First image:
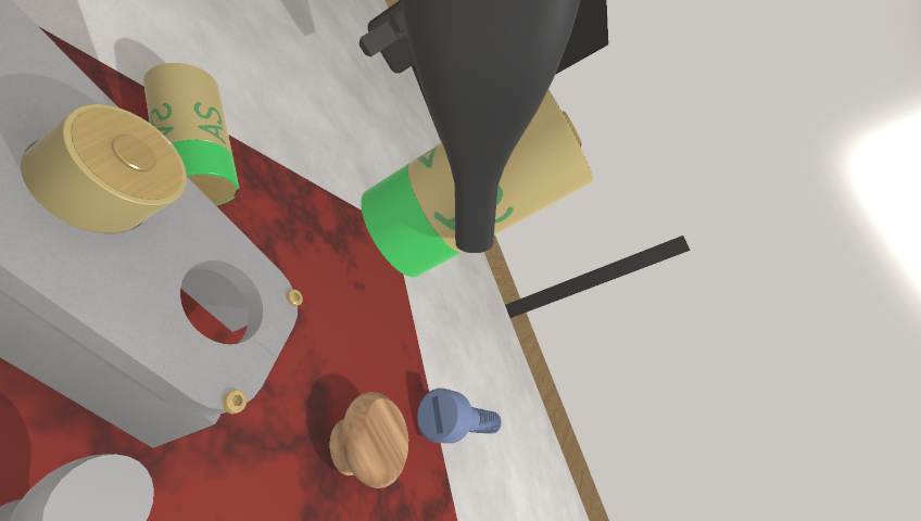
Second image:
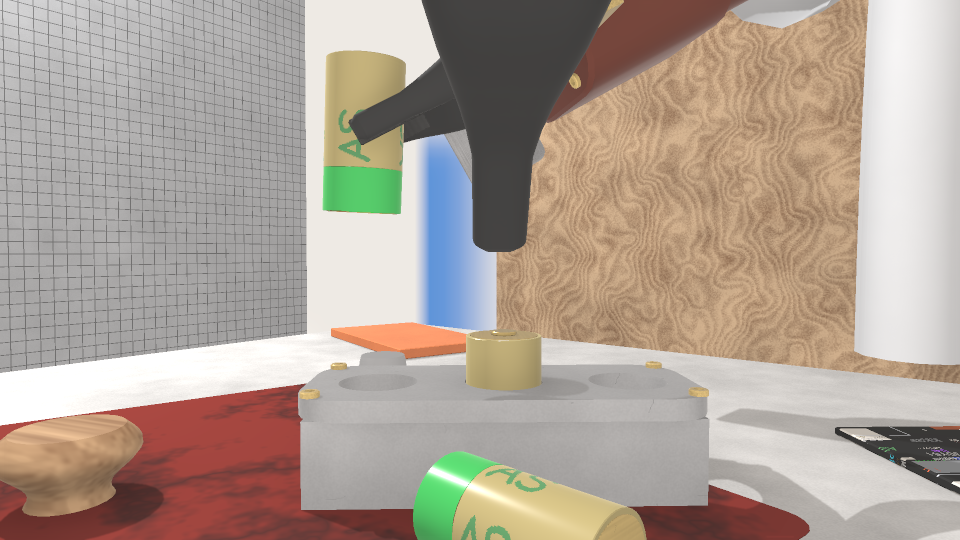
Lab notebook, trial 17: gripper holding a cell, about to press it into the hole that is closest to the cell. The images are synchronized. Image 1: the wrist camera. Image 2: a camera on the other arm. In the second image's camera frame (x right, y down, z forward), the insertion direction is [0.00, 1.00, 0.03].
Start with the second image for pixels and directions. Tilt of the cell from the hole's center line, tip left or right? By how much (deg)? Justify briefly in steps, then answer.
Tip at (362, 212)
50 mm back along its center line: (366, 60)
If it were straight, that would be at (361, 62)
The difference has a component of 5.0 px right
At about 3.07 px/mm, that's 5.0 / 3.07 = 1.6 mm
Its tail end leans asin(1.6 / 50) = 2° that way, so its tip points left
Final answer: 2 deg left
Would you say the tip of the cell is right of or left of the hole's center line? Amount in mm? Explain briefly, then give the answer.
Tip at (362, 212), hole at (378, 381)
Gap along the axis ≈ 57.8 mm
Pushed straight in, it lands at (362, 382)
Its miss has a component of 15.4 px left
Scale that way ≈ 2.98 px/mm
Offset = 15.4 / 2.98 = 5.2 mm
Final answer: 5.2 mm left
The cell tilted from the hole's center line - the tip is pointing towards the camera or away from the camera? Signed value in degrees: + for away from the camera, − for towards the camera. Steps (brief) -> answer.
If it were straight, the cell would be seen about 93° from end-on
It's seen about 90° from end-on
Its tail end leans 93 - 90 = 3° towards the camera, so its tip points away from the camera
Final answer: +3
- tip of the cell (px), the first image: (393, 233)
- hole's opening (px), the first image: (225, 301)
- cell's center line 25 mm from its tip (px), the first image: (474, 186)
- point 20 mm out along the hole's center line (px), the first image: (273, 276)
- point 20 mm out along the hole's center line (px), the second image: (378, 323)
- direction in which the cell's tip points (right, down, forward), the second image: [-0.05, 0.99, 0.09]
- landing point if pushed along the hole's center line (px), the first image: (239, 310)
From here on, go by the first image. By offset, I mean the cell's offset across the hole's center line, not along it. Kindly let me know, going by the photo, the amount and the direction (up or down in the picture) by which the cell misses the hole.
Down, 4.3 mm
